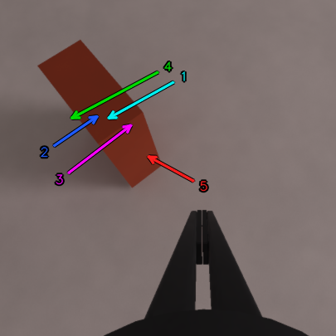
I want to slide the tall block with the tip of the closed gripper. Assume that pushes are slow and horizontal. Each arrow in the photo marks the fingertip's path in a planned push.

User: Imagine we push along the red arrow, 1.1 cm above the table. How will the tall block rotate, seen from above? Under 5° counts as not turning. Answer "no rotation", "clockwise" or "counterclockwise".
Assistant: no rotation
